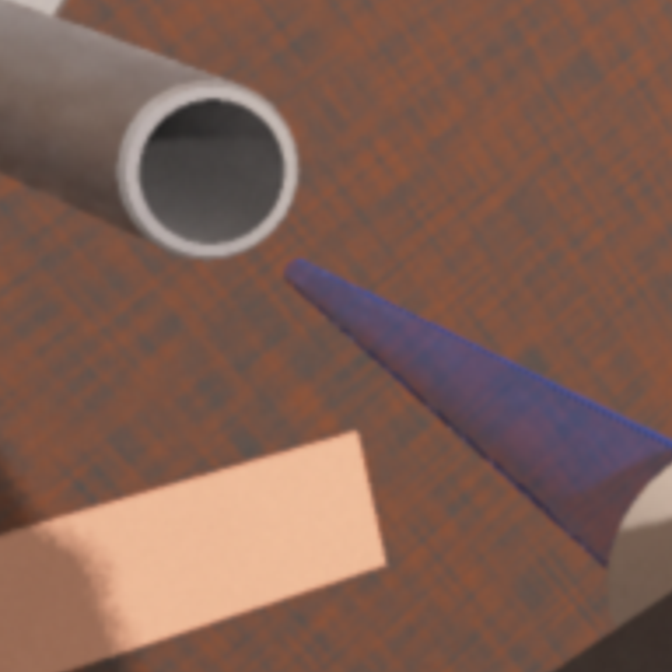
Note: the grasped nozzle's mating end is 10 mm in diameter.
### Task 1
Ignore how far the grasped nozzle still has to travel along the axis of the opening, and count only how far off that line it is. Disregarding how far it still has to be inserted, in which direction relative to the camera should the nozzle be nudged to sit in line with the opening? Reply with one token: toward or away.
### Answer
toward
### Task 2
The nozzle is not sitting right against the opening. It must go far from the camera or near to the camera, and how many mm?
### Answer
Near to the camera, by 6.2 mm.
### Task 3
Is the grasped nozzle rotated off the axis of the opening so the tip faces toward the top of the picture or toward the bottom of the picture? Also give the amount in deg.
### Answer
6 deg up
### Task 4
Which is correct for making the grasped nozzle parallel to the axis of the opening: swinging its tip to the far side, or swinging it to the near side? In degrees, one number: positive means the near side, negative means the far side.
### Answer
0
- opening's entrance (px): [213, 172]
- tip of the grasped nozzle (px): [296, 272]
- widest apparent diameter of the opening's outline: 148 px
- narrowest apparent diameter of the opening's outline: 144 px
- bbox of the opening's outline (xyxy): [138, 98, 284, 244]
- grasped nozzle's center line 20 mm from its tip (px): [436, 366]
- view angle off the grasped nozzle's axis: 32 deg
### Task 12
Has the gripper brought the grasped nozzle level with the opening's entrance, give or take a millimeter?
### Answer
no
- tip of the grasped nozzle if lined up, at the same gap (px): [245, 185]
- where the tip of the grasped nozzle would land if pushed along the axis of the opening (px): [264, 257]
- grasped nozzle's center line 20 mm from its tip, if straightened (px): [449, 340]
